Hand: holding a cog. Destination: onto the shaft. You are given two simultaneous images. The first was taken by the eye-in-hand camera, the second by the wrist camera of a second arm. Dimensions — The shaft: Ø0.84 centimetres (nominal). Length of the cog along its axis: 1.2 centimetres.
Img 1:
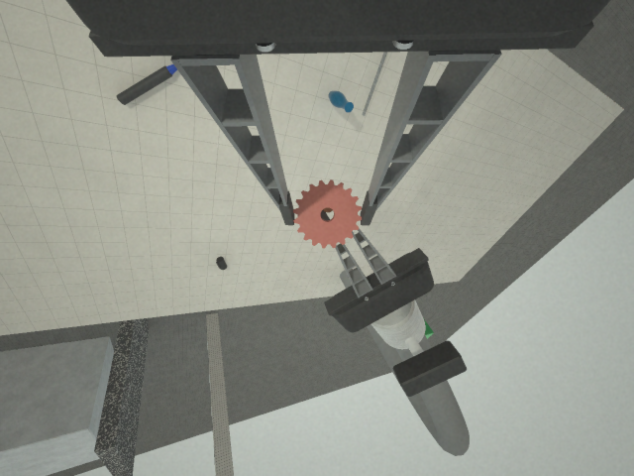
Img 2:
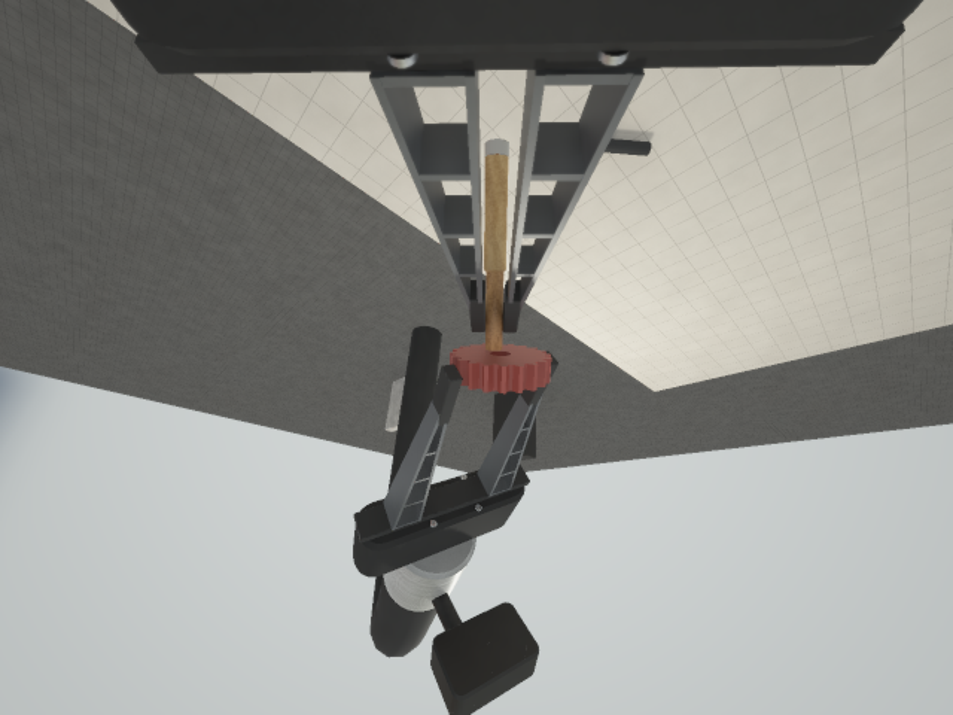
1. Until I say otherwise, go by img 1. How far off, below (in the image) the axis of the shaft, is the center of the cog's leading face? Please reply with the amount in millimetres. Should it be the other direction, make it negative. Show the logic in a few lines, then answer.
Leading end at (327, 213), shaft at (328, 207)
Gap along the axis ≈ 1.4 mm
Pushed straight on, it lands at (327, 213)
Its miss has a component of 6.4 px down in the image
Scale that way ≈ 1.31 px/mm
Offset = 6.4 / 1.31 = 4.9 mm
=> 4.9
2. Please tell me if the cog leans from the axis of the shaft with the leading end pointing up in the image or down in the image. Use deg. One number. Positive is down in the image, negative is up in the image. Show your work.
Leading end at (327, 213)
10 mm back along its center line: (327, 214)
If it were straight, that would be at (327, 214)
The difference has a component of 0.0 px up in the image
At about 1.39 px/mm, that's 0.0 / 1.39 = 0.0 mm
Its rear end leans asin(0.0 / 10) = 0° that way
=> 0
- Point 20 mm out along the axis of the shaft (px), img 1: (328, 208)
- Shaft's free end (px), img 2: (493, 349)
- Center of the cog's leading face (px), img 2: (500, 353)
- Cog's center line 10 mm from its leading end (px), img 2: (499, 373)
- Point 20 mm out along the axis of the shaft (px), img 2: (493, 387)
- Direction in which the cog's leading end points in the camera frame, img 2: [0.02, -0.97, -0.24]
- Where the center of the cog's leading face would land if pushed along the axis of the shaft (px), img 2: (500, 350)
